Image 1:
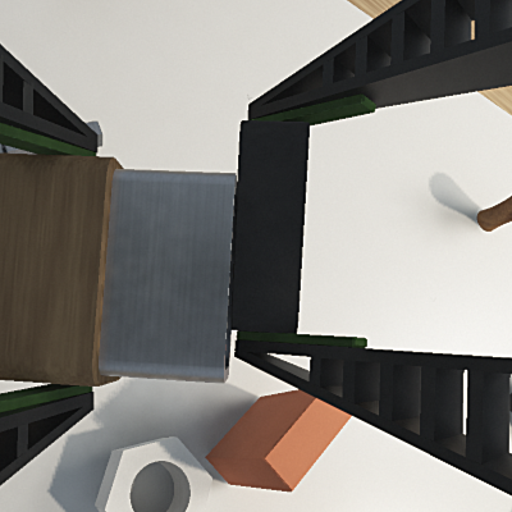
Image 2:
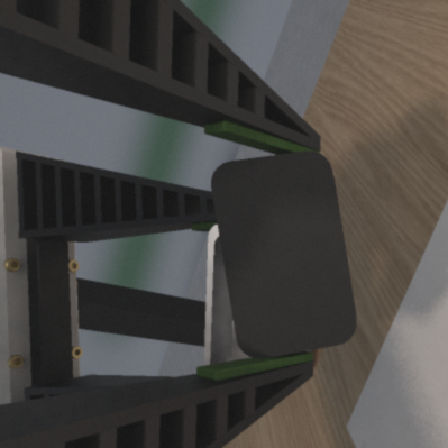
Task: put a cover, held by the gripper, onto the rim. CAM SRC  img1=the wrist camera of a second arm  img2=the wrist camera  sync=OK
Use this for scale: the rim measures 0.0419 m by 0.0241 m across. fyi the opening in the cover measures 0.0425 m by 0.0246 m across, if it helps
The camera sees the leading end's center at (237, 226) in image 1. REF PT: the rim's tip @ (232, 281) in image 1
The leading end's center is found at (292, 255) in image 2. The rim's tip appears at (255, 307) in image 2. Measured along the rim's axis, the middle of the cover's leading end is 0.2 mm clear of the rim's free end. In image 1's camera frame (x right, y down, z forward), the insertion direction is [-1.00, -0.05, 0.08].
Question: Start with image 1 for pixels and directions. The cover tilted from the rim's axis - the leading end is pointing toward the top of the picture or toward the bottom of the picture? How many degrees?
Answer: 0°
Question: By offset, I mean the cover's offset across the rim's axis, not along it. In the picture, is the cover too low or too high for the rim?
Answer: It's too high in the picture.
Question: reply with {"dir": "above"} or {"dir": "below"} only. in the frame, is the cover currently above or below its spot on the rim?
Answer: {"dir": "above"}
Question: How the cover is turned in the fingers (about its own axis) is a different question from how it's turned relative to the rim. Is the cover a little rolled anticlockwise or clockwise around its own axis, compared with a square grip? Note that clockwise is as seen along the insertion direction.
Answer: anticlockwise
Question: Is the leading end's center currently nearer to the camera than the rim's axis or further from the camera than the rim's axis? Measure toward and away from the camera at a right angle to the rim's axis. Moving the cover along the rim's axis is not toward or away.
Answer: further
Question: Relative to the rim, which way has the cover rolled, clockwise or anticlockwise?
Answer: anticlockwise
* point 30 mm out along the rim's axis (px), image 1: (375, 288)
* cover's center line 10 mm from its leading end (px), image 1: (281, 228)
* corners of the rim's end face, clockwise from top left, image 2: (208, 222), (306, 226), (301, 390), (203, 390)
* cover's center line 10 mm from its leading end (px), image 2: (287, 254)
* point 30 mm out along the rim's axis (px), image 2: (226, 319)
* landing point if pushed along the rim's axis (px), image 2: (292, 255)
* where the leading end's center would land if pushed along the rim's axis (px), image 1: (236, 226)
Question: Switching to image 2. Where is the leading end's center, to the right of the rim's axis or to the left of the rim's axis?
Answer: right
